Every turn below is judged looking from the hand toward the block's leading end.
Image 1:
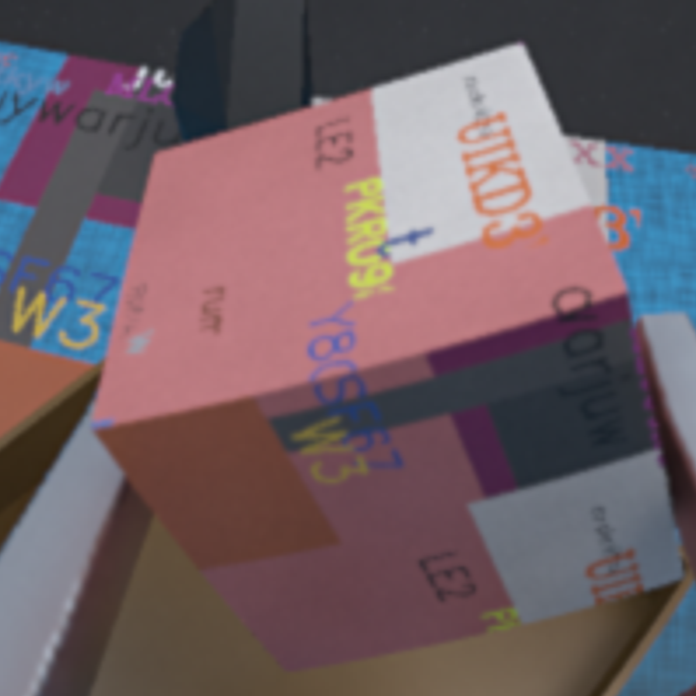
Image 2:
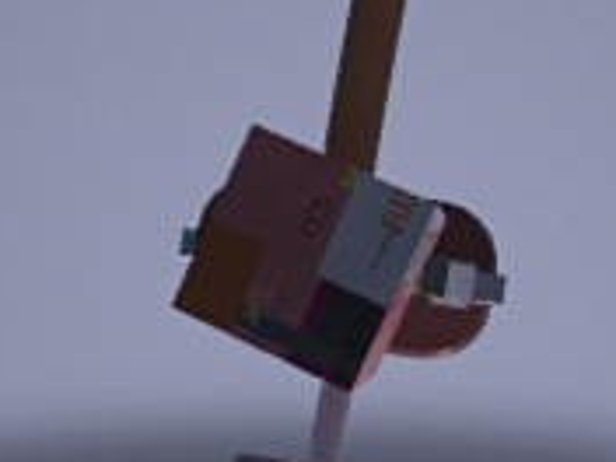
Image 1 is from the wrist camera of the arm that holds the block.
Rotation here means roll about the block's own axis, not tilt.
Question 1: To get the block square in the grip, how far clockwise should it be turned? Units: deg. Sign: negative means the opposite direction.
16.2
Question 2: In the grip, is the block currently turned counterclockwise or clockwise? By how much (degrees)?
Counterclockwise, 16.2 degrees
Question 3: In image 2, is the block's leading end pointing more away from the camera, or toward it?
Toward
